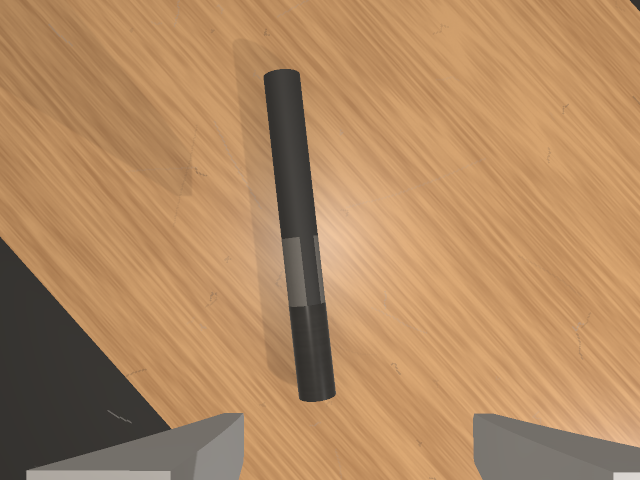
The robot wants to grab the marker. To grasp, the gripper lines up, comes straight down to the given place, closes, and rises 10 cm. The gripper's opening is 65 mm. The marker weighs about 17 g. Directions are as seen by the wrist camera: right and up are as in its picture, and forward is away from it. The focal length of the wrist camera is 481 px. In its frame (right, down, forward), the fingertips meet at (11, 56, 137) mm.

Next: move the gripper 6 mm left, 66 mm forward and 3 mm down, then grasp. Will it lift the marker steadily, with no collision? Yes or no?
No

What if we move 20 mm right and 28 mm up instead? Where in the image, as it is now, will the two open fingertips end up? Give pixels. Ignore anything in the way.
(315, 338) and (545, 339)

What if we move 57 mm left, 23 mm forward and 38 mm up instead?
(83, 294) and (279, 294)
